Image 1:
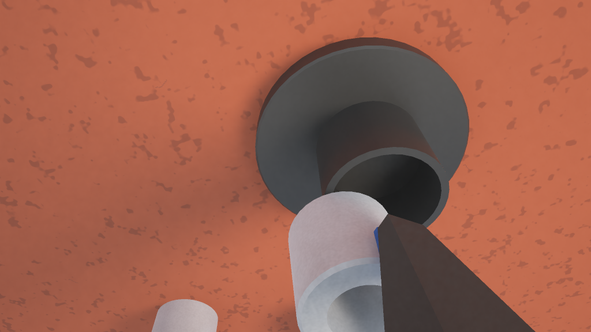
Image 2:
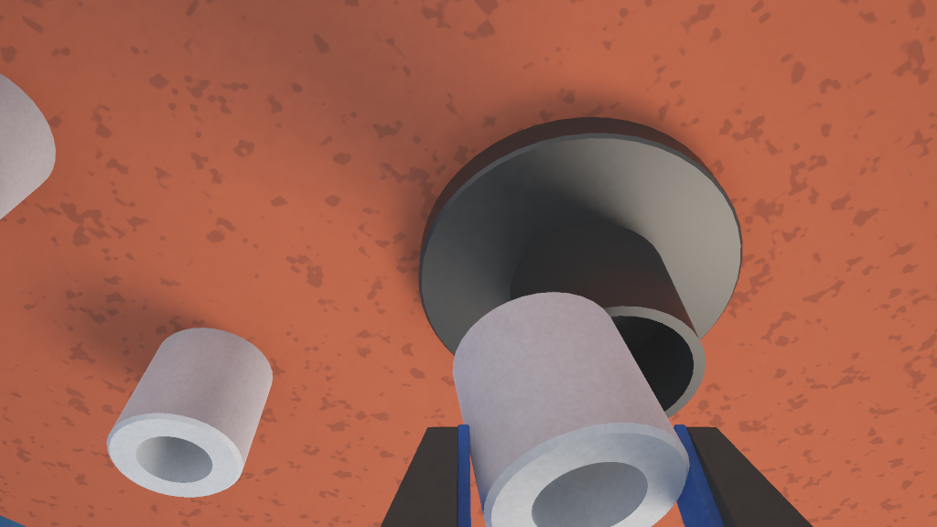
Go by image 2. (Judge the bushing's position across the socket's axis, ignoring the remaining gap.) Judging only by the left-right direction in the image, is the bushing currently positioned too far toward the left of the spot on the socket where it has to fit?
Yes

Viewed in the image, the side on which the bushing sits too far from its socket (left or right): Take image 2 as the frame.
Left

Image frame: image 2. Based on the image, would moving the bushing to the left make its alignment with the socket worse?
Yes

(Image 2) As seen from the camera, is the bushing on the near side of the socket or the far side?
near

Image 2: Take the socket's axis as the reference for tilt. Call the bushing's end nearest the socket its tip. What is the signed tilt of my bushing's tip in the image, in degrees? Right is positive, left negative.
-9°

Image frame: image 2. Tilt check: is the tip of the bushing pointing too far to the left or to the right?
left
